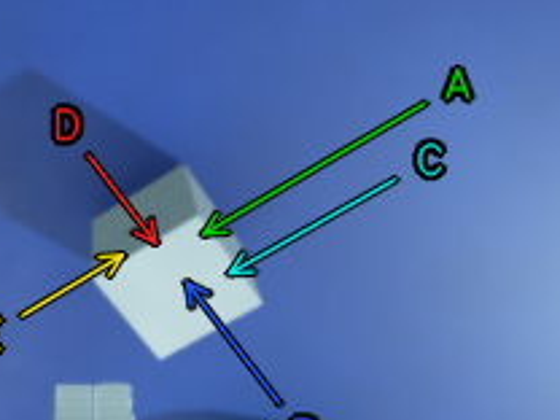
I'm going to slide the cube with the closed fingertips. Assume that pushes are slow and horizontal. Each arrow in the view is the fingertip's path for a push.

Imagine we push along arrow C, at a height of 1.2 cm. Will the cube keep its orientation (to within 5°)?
No
